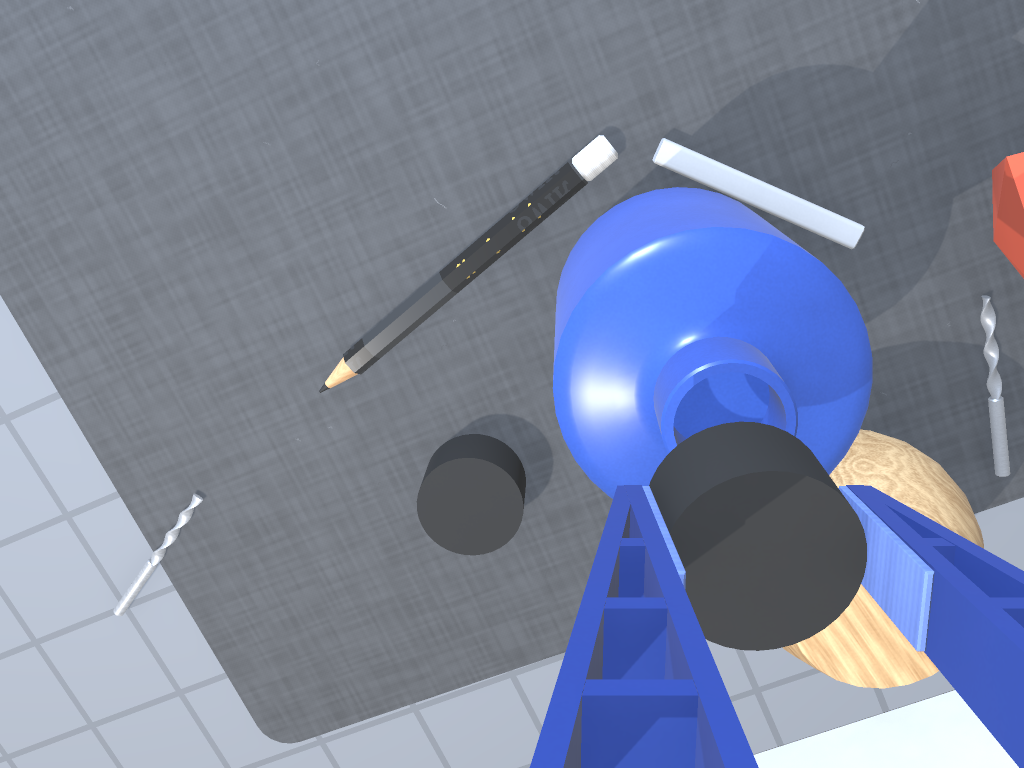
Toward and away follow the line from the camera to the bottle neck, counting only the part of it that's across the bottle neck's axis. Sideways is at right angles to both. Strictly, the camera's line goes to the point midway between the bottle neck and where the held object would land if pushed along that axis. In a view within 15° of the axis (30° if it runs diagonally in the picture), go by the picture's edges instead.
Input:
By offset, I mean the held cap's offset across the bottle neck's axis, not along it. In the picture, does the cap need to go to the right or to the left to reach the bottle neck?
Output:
It needs to go to the right.
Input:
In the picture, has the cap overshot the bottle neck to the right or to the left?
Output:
It has overshot to the left.
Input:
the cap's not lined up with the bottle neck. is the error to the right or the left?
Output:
to the left
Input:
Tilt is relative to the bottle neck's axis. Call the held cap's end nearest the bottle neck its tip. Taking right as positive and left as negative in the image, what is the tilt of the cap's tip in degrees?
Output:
-2.0°
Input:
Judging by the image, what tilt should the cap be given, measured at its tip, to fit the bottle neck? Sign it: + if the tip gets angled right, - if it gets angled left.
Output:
2.0°
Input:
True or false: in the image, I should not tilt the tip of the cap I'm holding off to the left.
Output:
True
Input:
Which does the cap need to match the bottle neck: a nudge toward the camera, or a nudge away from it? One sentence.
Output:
It needs a nudge toward the camera.
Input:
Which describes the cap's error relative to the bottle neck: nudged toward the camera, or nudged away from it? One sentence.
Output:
It's nudged away from the camera.
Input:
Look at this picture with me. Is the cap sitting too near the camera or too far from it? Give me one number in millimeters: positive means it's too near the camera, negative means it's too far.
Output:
-4.5 mm
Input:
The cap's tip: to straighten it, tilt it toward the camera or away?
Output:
Away, by 3.0°.
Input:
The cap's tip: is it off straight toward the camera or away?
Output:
Toward, by 3.0°.
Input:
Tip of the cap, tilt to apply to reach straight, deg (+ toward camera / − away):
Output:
-3.0°
